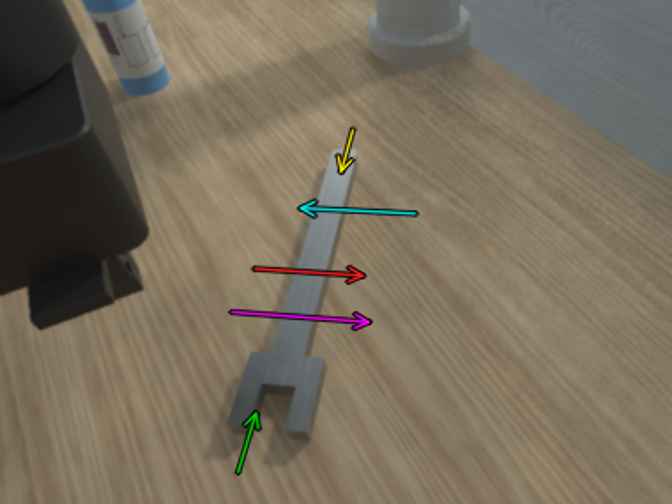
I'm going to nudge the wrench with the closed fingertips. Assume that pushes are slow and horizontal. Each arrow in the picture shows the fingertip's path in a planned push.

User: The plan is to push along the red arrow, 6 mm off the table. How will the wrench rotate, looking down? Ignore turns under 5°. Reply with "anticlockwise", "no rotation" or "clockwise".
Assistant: clockwise
